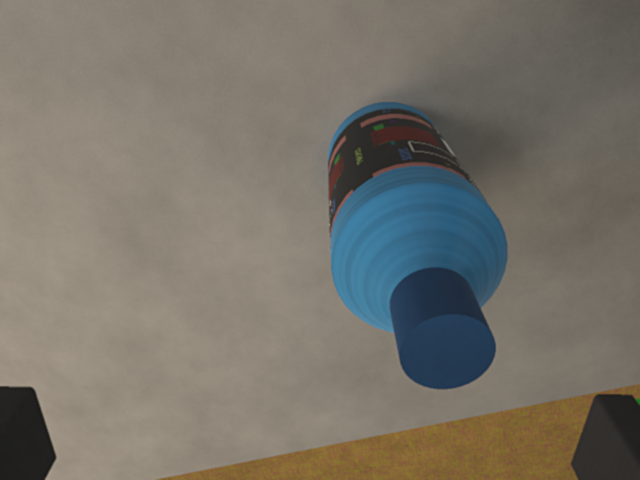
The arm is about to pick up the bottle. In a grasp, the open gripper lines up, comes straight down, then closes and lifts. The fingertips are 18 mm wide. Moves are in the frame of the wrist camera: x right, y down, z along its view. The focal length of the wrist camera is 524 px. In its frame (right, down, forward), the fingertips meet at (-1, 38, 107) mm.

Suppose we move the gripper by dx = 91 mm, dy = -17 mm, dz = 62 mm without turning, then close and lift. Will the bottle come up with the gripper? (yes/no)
no
